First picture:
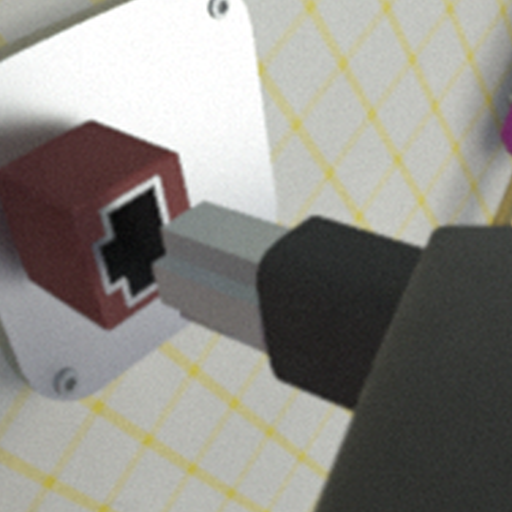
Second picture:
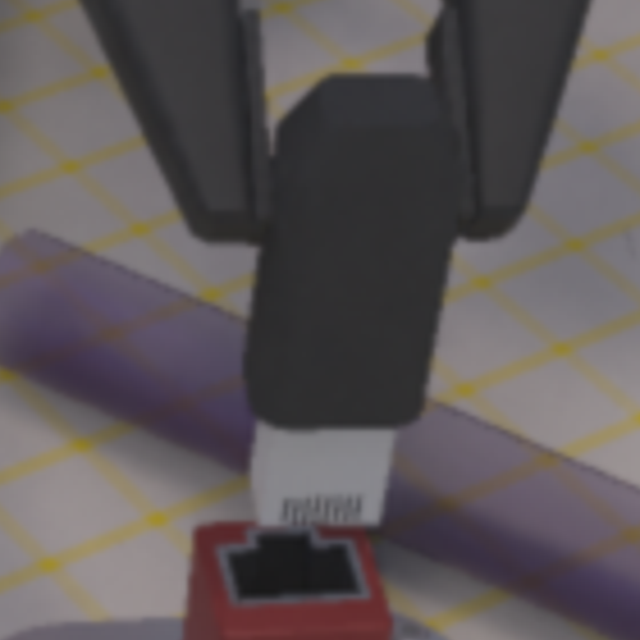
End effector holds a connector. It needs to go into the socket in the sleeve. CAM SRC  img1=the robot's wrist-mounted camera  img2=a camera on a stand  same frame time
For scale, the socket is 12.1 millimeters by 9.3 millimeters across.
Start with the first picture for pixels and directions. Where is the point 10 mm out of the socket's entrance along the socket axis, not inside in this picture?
(196, 270)
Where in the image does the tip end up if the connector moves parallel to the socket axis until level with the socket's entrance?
(140, 233)
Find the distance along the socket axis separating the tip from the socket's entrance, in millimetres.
9.2 mm
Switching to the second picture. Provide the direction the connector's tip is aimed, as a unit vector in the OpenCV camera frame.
[-0.06, 0.75, 0.66]
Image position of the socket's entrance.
(292, 572)
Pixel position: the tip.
(314, 500)
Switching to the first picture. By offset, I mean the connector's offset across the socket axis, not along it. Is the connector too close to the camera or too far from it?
Too close
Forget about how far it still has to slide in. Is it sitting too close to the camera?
Yes
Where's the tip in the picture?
(189, 258)
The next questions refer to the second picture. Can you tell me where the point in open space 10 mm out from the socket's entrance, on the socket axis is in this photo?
(302, 494)
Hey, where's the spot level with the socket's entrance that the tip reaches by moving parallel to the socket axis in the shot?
(304, 571)
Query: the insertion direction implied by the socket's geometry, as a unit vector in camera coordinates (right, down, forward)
[-0.05, 0.81, 0.59]
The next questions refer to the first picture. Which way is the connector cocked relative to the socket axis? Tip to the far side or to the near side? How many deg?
near side, 4°
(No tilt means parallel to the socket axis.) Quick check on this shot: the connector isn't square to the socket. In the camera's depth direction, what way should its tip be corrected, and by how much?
Away from the camera, 4°
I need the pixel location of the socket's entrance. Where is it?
(142, 242)
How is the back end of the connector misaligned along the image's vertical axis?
Tilted up
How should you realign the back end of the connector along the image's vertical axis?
Tilt it down
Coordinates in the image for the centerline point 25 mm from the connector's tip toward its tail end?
(377, 328)
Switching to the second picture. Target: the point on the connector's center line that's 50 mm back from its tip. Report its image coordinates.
(377, 109)
